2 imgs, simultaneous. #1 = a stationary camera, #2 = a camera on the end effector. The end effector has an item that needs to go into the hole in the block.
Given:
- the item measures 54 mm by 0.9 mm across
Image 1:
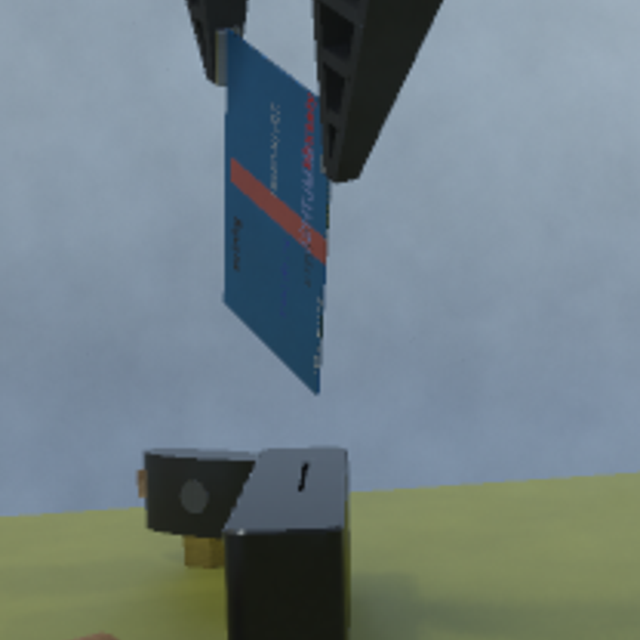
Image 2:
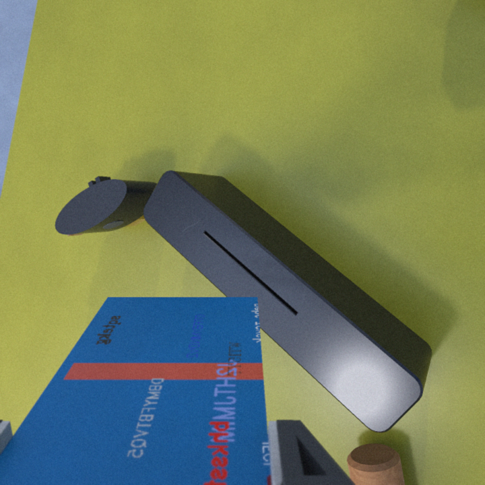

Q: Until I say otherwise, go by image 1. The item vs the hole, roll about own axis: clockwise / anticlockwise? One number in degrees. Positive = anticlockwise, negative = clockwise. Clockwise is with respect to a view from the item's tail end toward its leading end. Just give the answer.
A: 33
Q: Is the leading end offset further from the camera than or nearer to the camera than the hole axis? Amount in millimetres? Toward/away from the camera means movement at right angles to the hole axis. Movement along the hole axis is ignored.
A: 3.7 mm further
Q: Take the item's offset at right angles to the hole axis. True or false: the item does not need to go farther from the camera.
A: True
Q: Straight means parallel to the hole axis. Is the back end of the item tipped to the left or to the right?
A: right
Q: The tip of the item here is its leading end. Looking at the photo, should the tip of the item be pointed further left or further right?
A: It should be pointed further right.
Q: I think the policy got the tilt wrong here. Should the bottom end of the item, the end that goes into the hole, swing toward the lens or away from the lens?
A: toward
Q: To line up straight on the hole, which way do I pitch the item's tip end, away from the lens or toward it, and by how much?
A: Toward the lens, 30°
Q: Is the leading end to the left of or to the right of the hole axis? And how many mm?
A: 8.7 mm left
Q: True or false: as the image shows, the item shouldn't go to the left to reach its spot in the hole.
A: True
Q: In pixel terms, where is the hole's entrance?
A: [303, 476]
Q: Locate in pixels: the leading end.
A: [269, 347]
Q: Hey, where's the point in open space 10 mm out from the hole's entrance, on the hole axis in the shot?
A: [302, 442]
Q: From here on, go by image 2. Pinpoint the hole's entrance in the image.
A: [248, 271]
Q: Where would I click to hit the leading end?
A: [182, 297]
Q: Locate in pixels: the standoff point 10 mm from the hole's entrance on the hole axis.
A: [237, 274]
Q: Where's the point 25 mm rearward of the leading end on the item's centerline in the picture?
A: [172, 332]
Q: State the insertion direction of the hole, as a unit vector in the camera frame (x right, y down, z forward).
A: [0.45, -0.08, 0.89]
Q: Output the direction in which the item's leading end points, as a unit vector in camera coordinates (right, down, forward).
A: [0.00, -0.31, 0.95]
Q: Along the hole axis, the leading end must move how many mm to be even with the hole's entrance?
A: 37.6 mm
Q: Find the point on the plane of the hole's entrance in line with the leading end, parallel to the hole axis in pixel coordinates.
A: [232, 281]
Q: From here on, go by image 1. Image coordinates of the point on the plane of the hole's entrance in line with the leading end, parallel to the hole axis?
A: [273, 475]
